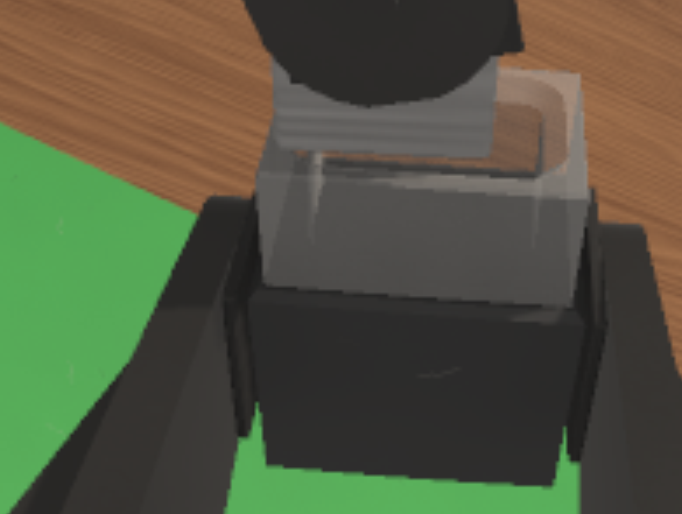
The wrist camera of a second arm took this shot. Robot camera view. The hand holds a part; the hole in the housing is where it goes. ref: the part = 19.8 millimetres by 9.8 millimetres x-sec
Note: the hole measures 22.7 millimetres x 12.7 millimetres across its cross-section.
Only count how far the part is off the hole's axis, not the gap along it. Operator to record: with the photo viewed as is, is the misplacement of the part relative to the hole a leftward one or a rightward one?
Leftward

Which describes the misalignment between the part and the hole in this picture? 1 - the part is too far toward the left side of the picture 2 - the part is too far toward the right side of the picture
1

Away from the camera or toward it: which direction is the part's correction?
Away from the camera.

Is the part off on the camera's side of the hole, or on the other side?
the camera's side

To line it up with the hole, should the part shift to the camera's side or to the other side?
the other side
